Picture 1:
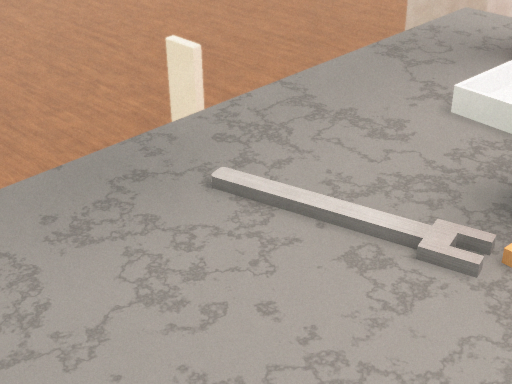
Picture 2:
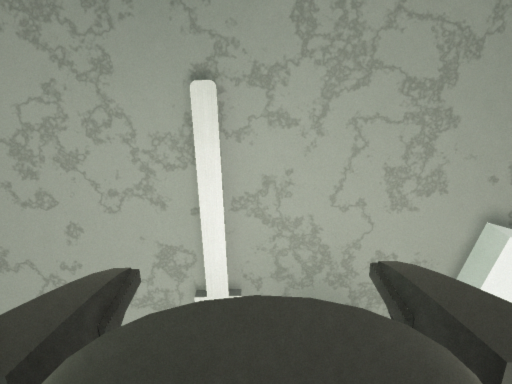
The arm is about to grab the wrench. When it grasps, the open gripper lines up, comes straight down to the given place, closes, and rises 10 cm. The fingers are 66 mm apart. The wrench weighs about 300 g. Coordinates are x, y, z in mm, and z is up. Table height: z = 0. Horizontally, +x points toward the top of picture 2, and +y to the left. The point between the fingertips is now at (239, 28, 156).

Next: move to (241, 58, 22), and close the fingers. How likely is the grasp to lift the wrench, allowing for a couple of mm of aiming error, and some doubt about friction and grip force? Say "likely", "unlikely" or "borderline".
unlikely

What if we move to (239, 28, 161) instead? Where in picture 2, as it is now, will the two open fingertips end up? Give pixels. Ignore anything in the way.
(134, 286) and (375, 279)

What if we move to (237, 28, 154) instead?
(143, 279) and (366, 273)
